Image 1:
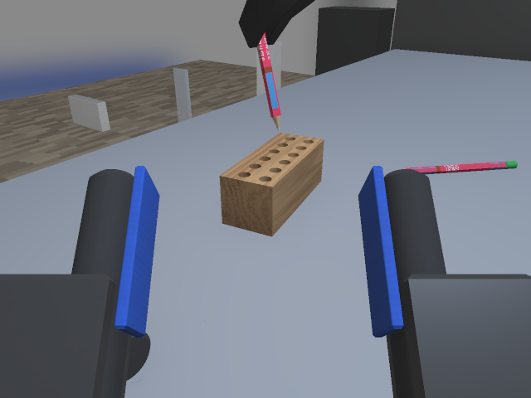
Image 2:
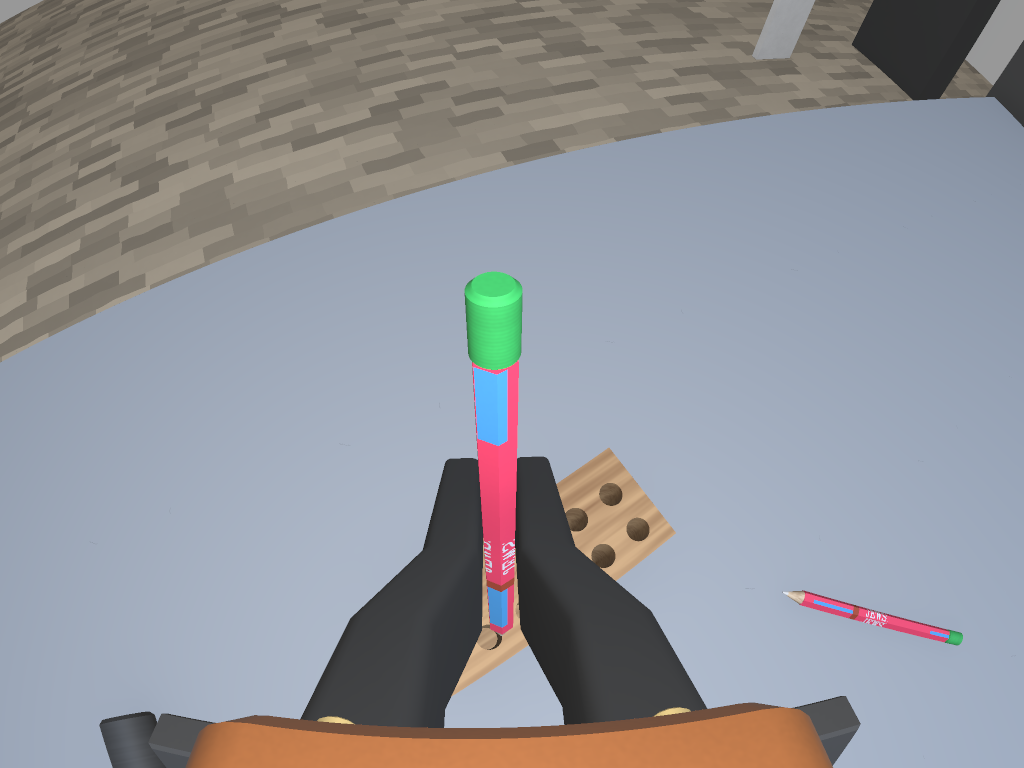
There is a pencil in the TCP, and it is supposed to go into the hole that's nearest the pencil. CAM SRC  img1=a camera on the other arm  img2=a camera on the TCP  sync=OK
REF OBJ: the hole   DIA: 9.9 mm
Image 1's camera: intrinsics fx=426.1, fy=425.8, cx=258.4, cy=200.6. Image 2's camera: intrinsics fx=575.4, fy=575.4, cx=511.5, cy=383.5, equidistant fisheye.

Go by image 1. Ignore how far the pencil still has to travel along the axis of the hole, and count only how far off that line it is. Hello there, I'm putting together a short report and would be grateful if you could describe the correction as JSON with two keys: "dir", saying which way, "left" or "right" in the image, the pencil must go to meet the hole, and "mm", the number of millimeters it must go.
{"dir": "left", "mm": 2.5}
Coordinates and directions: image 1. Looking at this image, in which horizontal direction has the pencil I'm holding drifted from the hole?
To the right.
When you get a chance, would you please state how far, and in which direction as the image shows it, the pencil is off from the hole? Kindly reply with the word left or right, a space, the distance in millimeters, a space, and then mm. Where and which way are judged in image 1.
right 2.5 mm
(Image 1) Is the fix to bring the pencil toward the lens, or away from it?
Toward the lens, 1.6 mm.
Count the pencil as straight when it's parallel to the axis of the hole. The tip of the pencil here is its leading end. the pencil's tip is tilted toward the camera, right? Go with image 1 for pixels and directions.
yes
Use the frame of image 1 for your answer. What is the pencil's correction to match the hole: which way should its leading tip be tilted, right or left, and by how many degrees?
Left, 12 degrees
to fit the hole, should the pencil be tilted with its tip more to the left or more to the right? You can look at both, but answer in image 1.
left
